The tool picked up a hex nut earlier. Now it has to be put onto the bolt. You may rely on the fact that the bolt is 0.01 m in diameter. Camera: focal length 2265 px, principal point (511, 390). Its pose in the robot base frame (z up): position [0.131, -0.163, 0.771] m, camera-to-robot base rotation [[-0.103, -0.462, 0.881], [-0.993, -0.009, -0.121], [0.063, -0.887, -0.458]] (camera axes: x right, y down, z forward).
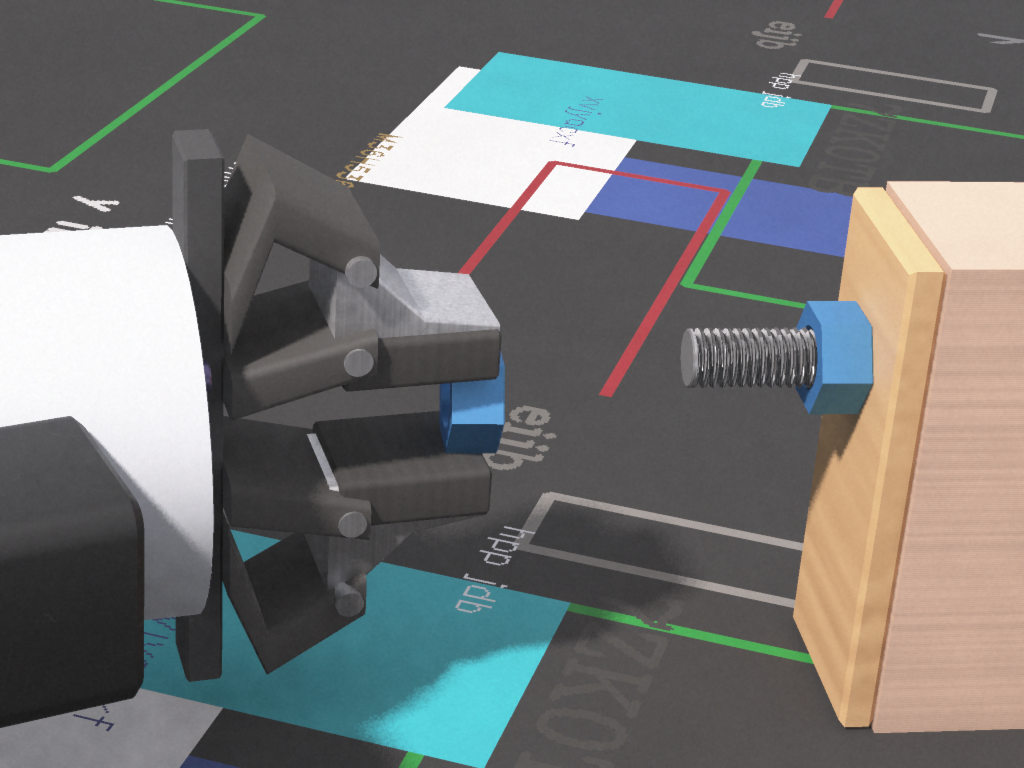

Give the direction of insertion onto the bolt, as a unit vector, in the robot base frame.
[0.03, -1.00, 0.00]

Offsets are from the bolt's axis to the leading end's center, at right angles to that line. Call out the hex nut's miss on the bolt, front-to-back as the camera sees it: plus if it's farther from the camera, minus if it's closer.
+5.6 mm

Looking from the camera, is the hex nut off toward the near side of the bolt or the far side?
Far side

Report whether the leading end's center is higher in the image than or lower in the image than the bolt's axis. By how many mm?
Lower, 6.0 mm

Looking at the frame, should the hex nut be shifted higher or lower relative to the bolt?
Higher

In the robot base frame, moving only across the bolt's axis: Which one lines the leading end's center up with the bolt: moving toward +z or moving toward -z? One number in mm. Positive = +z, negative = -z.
7.9

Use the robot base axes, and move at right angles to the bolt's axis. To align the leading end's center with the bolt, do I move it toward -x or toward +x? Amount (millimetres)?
-x, 2.2 mm
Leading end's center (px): (497, 396)
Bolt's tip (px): (686, 358)
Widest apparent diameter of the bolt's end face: 59 px
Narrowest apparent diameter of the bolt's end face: 13 px
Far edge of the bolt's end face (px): (680, 358)
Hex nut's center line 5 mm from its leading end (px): (467, 396)
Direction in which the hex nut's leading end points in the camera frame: [0.99, 0.01, 0.15]
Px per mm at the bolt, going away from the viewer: 1.4
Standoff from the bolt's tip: 30.1 mm
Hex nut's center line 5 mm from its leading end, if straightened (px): (467, 396)
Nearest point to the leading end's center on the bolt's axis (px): (502, 358)
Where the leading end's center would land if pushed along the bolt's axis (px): (679, 395)
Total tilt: 1 deg
